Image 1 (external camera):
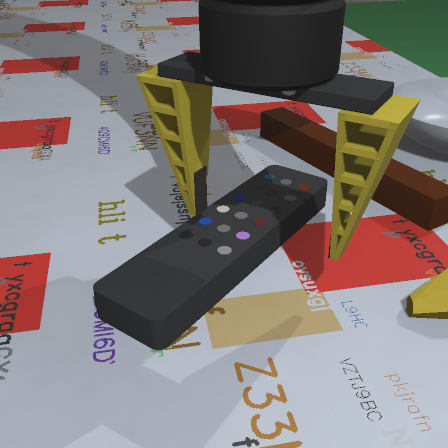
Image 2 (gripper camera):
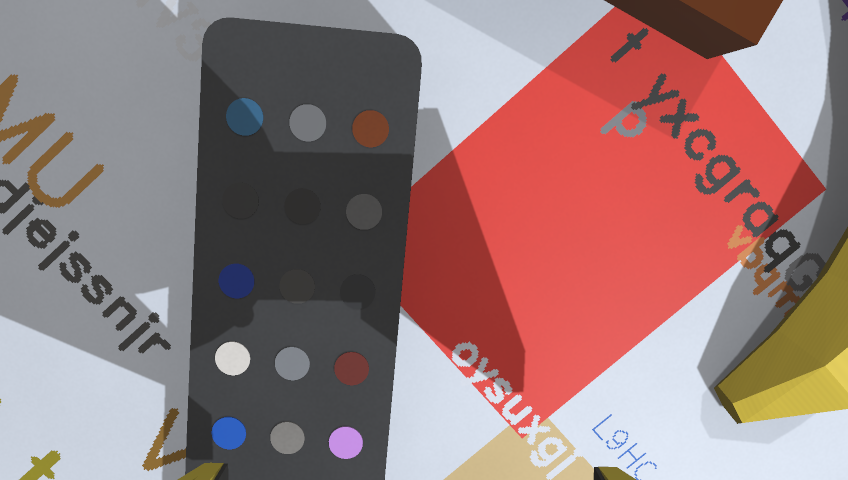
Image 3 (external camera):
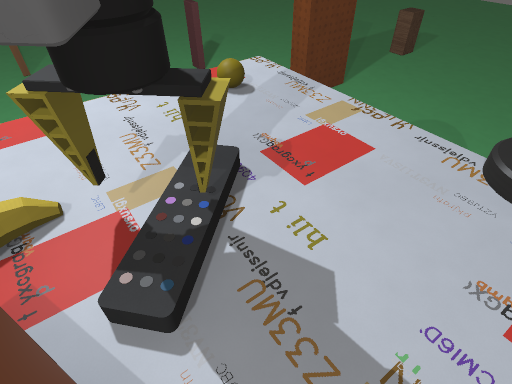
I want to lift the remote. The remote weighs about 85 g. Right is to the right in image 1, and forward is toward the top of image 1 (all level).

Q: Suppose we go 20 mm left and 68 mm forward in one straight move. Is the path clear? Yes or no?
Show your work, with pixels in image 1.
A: Path of the gripper's tip: (263, 231) to (222, 169)
Height above the table: 26 mm to 26 mm
Nothing is in the way.
Answer: Yes
